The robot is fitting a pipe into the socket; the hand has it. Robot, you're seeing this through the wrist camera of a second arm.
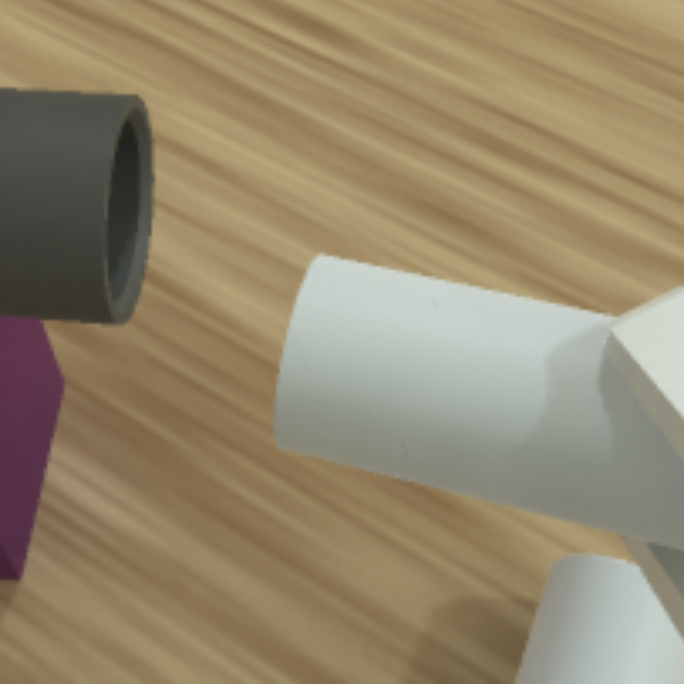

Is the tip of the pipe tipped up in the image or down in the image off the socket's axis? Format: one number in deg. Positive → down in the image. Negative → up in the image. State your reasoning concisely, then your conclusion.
Tip at (301, 350)
30 mm back along its center line: (558, 410)
If it were straight, that would be at (562, 372)
The difference has a component of 36.7 px down in the image
At about 8.89 px/mm, that's 36.7 / 8.89 = 4.1 mm
Its rear end leans asin(4.1 / 30) = 8° that way, so its tip points up in the image
Answer: -8
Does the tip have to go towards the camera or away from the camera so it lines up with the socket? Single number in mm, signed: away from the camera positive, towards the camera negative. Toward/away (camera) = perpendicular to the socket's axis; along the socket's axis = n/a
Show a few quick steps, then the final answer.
Tip at (301, 350), socket at (130, 209)
Gap along the axis ≈ 23.8 mm
Pushed straight in, it lands at (106, 334)
Its miss has a component of 14.5 px towards the camera
Scale that way ≈ 1.72 px/mm
Offset = 14.5 / 1.72 = 8.4 mm
Answer: 8.4
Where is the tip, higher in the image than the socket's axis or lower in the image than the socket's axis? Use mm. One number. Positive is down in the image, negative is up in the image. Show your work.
Tip at (301, 350), socket at (130, 209)
Gap along the axis ≈ 23.8 mm
Pushed straight in, it lands at (106, 334)
Its miss has a component of 126.1 px down in the image
Scale that way ≈ 8.05 px/mm
Offset = 126.1 / 8.05 = 15.7 mm
Answer: 15.7
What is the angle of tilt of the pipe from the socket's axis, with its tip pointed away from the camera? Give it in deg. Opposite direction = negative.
5
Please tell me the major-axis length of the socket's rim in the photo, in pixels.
183
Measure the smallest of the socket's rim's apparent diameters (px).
39
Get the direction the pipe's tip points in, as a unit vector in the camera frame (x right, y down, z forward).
[-0.94, -0.18, 0.28]
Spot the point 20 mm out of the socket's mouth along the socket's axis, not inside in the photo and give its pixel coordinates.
(285, 220)
